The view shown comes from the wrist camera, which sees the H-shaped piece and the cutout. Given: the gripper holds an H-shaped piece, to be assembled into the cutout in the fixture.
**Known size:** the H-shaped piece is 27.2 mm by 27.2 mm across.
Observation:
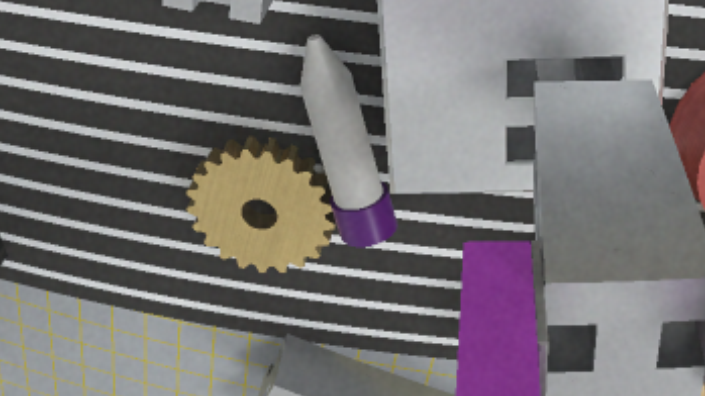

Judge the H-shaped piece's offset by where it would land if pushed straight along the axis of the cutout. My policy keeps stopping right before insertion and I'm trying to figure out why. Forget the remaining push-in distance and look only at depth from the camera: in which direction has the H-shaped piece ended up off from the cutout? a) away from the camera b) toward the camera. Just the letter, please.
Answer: b

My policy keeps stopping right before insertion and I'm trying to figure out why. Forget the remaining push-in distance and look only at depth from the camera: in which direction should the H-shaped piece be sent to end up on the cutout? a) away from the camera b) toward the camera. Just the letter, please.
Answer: a

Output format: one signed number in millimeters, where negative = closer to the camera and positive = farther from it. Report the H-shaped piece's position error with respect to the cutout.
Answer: -1.6

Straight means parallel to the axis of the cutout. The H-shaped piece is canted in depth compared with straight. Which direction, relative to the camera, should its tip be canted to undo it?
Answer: Toward the camera

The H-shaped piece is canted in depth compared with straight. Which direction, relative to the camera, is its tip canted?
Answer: Away from the camera

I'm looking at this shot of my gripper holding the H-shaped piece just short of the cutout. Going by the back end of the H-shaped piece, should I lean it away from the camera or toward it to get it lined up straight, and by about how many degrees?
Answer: Away from the camera, 3°

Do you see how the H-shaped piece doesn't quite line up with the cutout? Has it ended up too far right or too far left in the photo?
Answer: It's ended up too far right.

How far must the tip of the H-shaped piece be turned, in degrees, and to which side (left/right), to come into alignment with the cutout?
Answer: 2 degrees, left

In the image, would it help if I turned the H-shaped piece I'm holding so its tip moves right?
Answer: No
